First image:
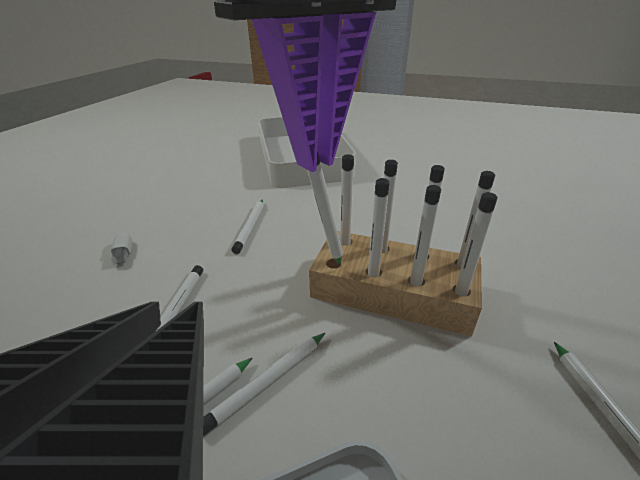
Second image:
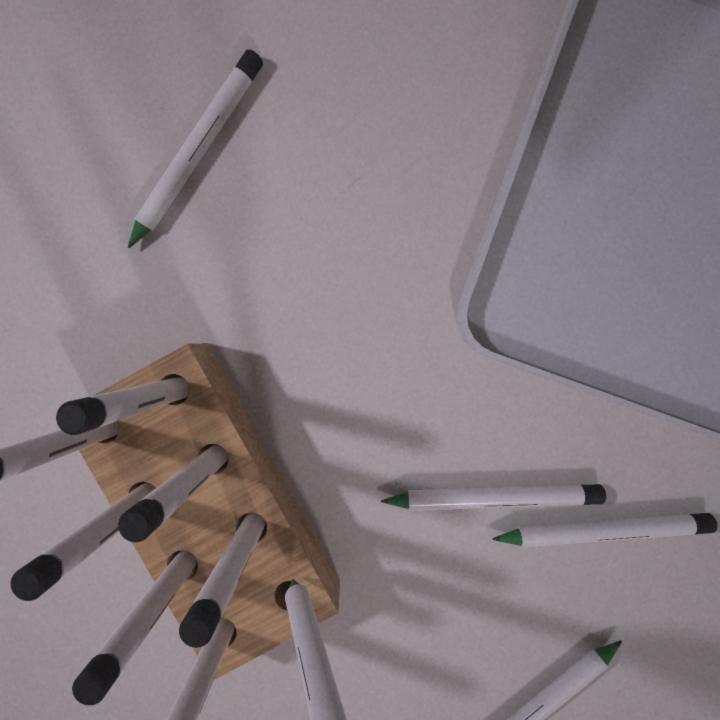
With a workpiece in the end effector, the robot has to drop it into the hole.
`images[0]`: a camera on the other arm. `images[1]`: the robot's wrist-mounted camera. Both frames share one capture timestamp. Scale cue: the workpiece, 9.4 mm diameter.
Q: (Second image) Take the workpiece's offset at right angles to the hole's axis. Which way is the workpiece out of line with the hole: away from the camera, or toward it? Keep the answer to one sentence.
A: It is out of line toward the camera.

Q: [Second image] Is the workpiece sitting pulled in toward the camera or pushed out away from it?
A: Pulled in toward the camera, 9.1 mm.

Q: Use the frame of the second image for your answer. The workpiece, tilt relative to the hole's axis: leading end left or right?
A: left

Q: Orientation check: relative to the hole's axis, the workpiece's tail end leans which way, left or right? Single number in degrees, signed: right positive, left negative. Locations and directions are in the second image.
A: 14
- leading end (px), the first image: (340, 265)
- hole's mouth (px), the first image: (333, 263)
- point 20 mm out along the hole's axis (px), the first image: (334, 244)
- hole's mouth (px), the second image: (289, 595)
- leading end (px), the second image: (292, 580)
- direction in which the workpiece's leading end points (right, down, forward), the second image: [-0.25, -0.08, 0.97]
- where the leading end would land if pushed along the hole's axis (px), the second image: (294, 575)
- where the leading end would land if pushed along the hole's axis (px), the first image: (339, 269)
